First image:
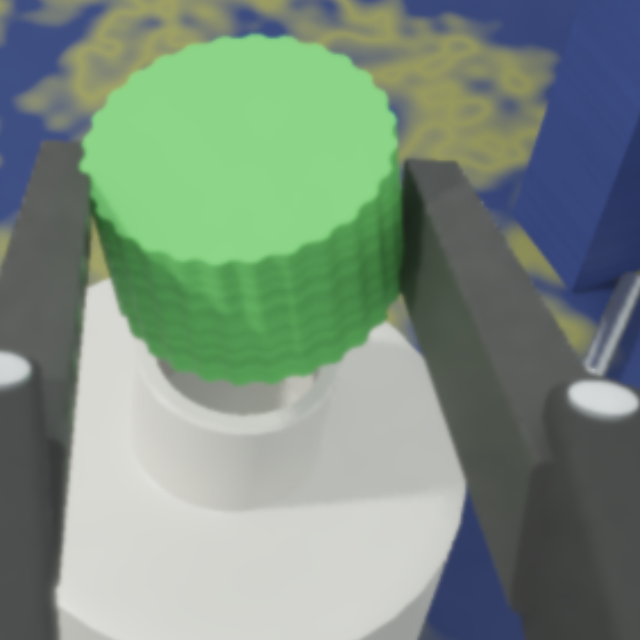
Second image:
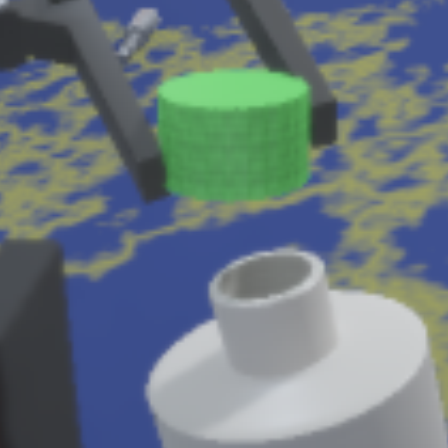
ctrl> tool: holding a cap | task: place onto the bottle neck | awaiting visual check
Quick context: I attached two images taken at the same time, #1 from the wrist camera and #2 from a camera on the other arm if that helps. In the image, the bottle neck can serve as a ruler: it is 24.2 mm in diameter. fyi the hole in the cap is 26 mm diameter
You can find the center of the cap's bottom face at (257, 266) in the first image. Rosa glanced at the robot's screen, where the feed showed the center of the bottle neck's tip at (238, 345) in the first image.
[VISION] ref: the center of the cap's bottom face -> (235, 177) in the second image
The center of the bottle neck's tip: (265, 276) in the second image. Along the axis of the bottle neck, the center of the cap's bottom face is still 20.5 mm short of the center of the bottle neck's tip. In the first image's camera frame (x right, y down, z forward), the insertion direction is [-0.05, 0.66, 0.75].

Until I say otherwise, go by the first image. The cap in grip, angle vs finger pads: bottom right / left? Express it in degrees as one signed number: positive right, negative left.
12
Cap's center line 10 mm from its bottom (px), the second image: (233, 130)
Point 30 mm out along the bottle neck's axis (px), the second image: (233, 141)
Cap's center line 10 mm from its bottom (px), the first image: (247, 202)
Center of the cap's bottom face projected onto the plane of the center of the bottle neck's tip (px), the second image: (256, 267)
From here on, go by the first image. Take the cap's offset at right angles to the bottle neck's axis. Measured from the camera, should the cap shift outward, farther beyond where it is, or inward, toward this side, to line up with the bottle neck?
Outward
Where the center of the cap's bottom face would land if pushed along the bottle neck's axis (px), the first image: (240, 383)
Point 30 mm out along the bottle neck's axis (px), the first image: (264, 166)
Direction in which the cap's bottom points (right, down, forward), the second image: [-0.02, 0.96, 0.28]
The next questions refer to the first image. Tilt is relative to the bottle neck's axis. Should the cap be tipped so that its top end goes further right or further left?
right
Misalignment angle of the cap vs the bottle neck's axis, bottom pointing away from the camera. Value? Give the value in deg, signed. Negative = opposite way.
2
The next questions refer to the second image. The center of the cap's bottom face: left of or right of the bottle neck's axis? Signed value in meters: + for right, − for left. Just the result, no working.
-0.001
